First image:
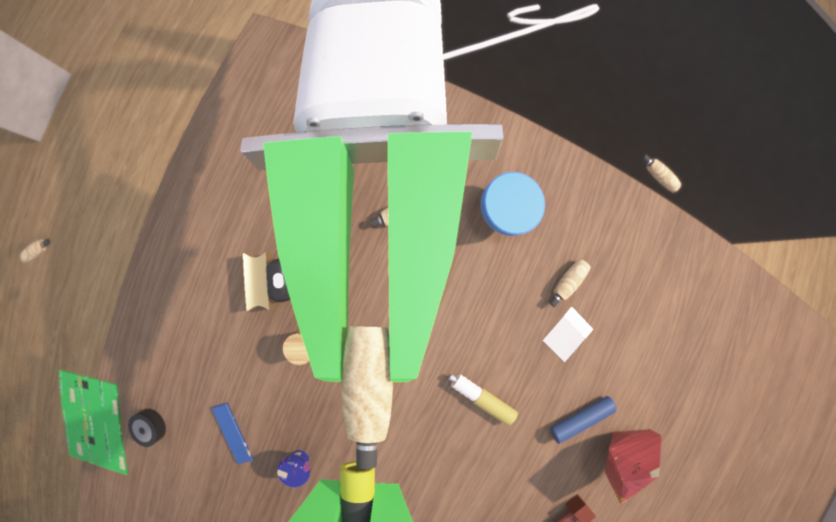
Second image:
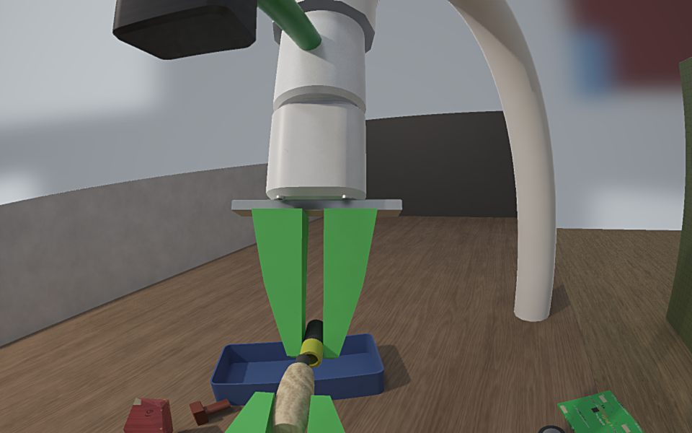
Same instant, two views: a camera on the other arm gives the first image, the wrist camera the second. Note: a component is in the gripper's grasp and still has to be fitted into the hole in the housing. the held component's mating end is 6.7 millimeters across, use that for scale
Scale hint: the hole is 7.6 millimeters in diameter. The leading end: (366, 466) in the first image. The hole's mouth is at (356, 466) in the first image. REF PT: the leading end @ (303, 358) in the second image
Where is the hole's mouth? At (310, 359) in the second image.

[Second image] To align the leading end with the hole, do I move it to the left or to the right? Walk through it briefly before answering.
Leading end at (303, 358), hole at (310, 359)
Gap along the axis ≈ 1.2 mm
Pushed straight in, it lands at (303, 357)
Its miss has a component of 7.3 px to the left
Scale that way ≈ 2.05 px/mm
Offset = 7.3 / 2.05 = 3.6 mm
Final answer: Right
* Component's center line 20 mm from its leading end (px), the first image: (366, 406)
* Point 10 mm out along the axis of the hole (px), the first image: (356, 438)
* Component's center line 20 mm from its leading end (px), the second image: (297, 387)
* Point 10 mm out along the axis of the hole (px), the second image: (307, 372)
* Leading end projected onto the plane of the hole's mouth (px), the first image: (366, 469)
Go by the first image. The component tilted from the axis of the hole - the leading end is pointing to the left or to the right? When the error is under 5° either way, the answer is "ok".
ok
